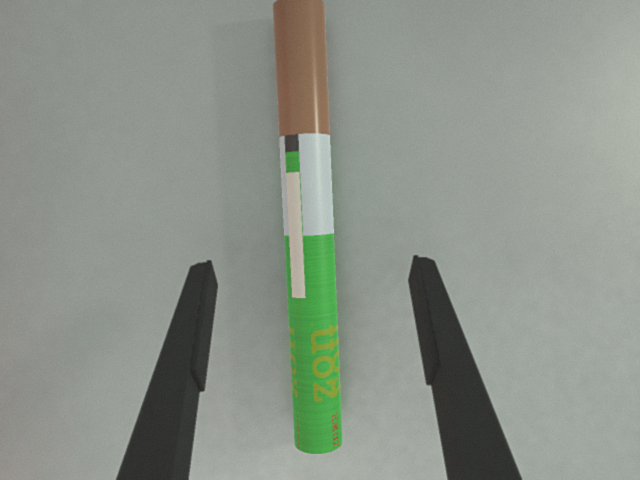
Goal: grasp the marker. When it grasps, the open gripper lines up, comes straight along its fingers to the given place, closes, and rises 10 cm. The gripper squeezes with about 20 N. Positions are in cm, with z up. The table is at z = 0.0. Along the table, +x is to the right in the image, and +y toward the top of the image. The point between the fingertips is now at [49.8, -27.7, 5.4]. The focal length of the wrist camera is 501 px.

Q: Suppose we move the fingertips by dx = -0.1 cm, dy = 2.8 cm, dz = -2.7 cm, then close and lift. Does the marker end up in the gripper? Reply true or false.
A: false

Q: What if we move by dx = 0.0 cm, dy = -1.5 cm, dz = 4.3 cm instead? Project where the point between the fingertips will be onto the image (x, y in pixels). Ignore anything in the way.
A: [314, 411]

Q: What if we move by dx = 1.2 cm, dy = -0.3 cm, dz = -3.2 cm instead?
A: [354, 265]

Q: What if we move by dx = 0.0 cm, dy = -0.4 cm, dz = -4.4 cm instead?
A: [312, 263]

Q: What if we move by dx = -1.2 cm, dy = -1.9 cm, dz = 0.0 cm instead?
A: [261, 349]

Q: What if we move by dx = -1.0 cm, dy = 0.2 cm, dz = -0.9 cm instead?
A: [274, 257]

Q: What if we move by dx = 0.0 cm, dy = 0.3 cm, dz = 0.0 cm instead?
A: [313, 257]
